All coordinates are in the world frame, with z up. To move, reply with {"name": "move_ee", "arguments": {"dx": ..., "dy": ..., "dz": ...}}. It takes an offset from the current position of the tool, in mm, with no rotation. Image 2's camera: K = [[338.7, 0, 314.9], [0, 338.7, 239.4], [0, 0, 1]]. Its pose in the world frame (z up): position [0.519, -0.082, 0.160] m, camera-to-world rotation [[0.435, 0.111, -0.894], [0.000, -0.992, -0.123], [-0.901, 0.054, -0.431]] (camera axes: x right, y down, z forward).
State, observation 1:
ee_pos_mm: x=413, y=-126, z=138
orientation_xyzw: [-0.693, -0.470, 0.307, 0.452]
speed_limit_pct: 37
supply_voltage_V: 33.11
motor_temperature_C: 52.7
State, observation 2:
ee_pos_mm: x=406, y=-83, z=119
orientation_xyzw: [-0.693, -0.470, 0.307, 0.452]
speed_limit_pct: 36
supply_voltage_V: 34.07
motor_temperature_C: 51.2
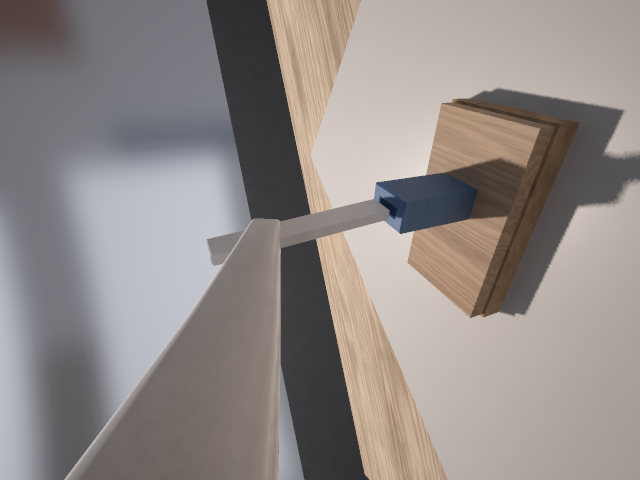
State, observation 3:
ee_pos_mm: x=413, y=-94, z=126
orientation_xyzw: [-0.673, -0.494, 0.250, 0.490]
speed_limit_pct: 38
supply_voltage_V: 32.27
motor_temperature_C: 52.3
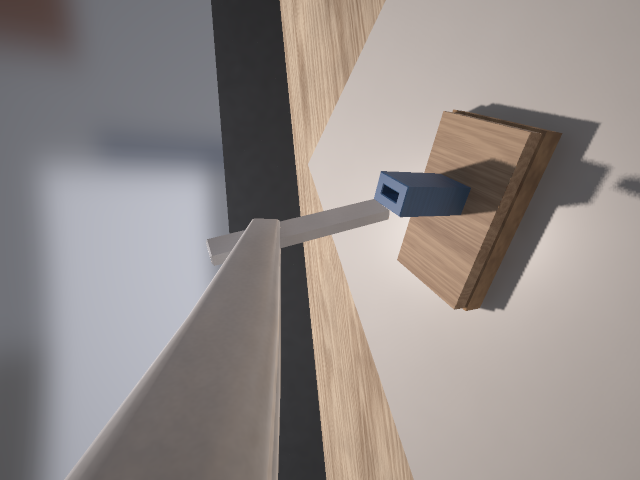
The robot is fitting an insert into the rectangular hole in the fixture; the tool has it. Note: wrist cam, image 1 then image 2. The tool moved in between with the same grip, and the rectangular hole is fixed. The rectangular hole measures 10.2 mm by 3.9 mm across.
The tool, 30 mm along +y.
{"name": "move_ee", "arguments": {"dx": 0, "dy": 30, "dz": 0}}

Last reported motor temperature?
52.3 C
